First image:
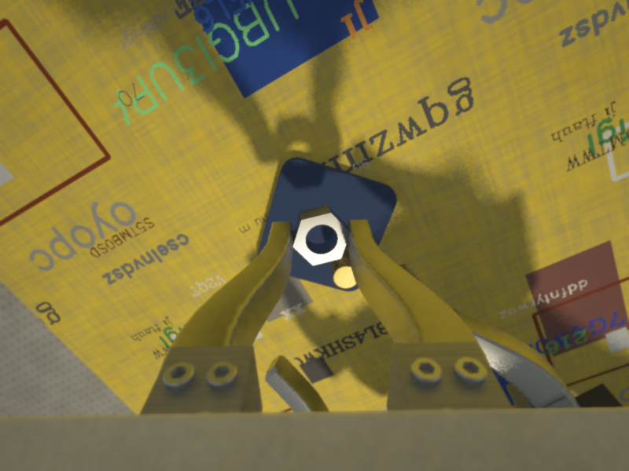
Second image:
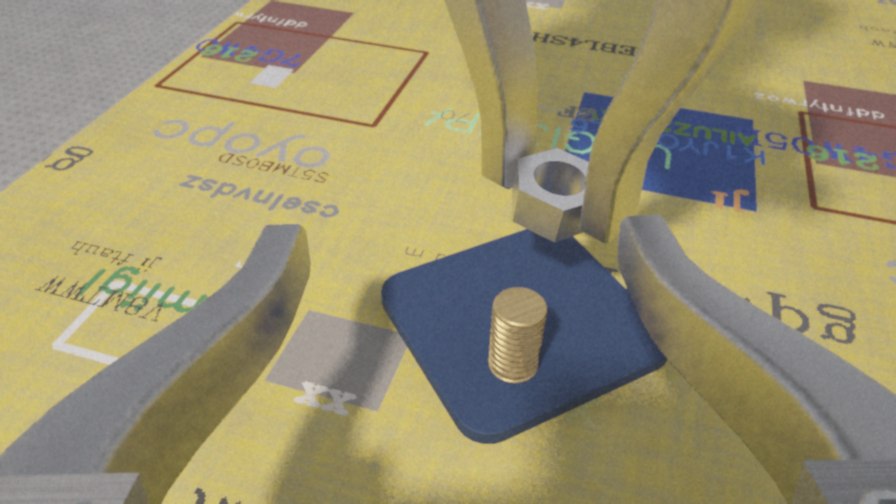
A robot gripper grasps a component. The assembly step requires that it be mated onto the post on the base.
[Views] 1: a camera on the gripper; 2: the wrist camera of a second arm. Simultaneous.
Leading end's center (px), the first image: [318, 229]
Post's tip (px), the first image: [346, 277]
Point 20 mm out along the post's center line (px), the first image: [350, 303]
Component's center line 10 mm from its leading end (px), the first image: [321, 239]
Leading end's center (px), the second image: [551, 210]
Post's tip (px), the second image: [520, 305]
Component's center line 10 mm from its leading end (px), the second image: [560, 178]
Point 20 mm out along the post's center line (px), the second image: [529, 235]
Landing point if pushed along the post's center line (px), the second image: [549, 227]
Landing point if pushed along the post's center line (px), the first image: [318, 224]
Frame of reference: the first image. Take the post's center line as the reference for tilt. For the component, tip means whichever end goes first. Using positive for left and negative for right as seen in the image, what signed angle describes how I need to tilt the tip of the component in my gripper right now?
-5.8°
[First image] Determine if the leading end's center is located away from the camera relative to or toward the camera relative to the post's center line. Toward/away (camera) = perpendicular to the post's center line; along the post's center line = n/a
Toward
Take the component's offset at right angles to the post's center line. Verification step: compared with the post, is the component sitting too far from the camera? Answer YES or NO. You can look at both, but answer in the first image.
NO
